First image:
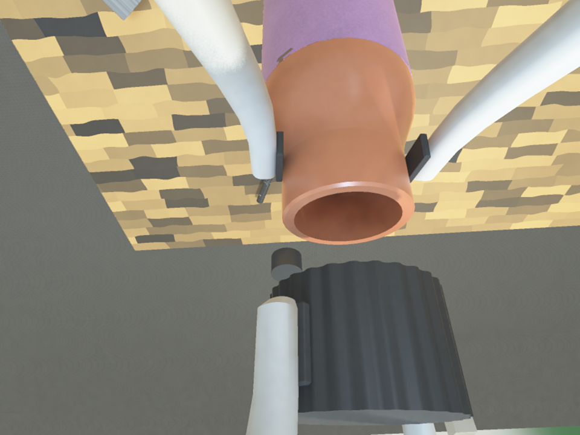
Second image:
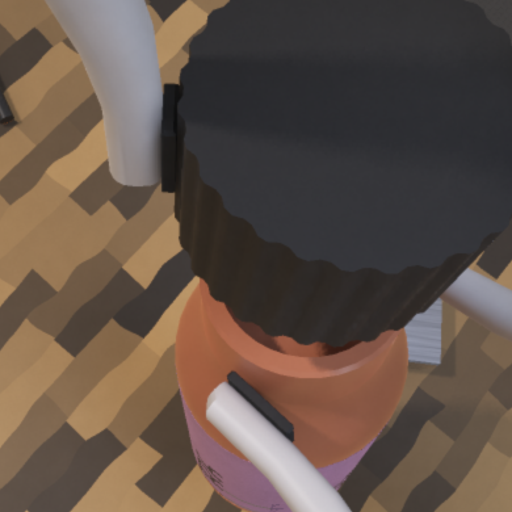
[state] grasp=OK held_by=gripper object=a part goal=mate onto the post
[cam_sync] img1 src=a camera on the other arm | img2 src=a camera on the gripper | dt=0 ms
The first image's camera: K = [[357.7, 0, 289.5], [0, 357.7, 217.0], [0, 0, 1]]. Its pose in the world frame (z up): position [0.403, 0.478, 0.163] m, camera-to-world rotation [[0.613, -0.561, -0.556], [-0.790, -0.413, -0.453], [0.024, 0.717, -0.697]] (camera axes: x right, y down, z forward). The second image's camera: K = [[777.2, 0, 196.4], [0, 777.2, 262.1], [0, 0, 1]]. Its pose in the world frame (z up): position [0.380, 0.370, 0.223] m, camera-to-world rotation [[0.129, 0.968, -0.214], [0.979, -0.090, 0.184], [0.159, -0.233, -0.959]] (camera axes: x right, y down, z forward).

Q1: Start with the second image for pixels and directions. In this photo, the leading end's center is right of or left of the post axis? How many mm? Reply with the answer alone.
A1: 0 mm
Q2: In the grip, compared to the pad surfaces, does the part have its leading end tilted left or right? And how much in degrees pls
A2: 0.0°
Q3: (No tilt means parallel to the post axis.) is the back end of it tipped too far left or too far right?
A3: right
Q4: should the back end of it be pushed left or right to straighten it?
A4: left
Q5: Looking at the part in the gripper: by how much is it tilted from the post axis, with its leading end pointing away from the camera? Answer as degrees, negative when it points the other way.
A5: +1.8
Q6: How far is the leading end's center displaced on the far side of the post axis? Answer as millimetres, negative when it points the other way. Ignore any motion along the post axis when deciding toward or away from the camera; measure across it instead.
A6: +1
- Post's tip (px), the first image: (347, 219)
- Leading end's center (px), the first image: (353, 297)
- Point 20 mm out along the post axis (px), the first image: (353, 284)
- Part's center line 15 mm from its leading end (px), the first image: (359, 355)
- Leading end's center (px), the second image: (318, 207)
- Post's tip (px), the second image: (305, 273)
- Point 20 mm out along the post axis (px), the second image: (316, 221)
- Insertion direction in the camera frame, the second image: [0.04, 0.43, 0.90]
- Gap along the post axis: 23 mm
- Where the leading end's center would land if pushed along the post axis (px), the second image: (305, 270)
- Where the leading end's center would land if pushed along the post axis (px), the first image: (345, 220)
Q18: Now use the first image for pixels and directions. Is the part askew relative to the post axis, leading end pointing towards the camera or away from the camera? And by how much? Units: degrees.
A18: 5.6° away
